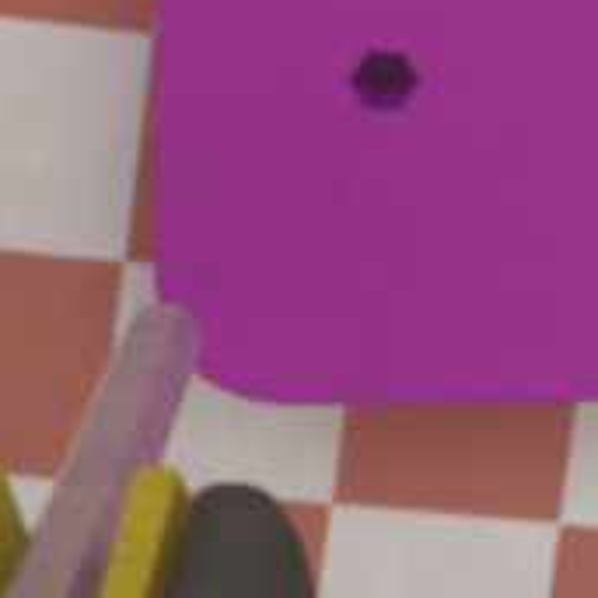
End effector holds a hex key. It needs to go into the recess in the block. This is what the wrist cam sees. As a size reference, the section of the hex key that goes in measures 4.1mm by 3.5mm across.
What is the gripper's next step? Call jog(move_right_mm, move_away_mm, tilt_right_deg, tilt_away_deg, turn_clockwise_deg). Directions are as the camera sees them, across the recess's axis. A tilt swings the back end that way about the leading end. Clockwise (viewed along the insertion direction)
jog(7.6, -4.0, 0, 1, 2)

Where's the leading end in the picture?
[162, 338]

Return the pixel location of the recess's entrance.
[384, 81]

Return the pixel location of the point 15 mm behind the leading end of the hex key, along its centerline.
[116, 452]

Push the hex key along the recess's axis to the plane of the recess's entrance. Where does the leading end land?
[249, 110]

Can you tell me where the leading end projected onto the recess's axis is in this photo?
[340, 298]

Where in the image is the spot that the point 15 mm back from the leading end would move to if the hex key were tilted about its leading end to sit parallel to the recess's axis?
[116, 459]
